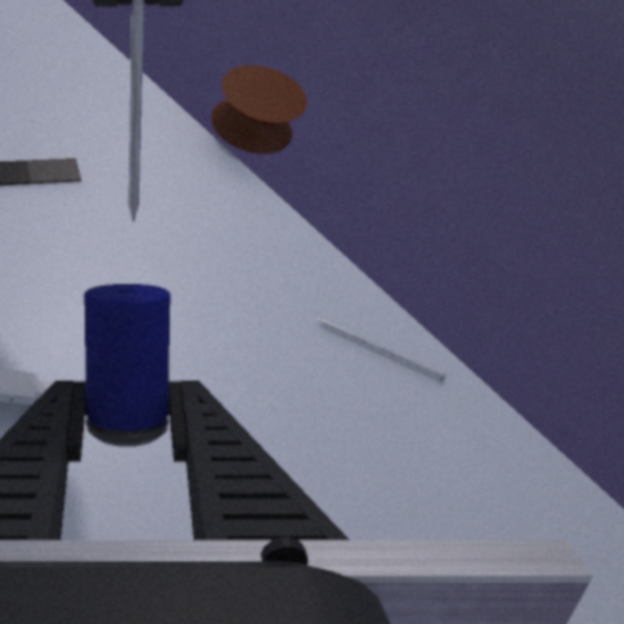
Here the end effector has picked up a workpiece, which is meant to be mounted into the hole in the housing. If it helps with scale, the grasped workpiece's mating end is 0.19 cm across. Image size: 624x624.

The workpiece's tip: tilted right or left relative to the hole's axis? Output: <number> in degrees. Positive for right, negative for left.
-1

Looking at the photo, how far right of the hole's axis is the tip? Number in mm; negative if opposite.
+1

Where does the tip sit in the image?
(133, 221)

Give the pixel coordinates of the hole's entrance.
(127, 291)

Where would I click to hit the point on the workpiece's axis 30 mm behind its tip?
(137, 27)

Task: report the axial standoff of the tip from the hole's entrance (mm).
12 mm

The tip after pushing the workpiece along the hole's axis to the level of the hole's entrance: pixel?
(133, 291)

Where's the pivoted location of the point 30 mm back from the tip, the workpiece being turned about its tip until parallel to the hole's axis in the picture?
(133, 29)
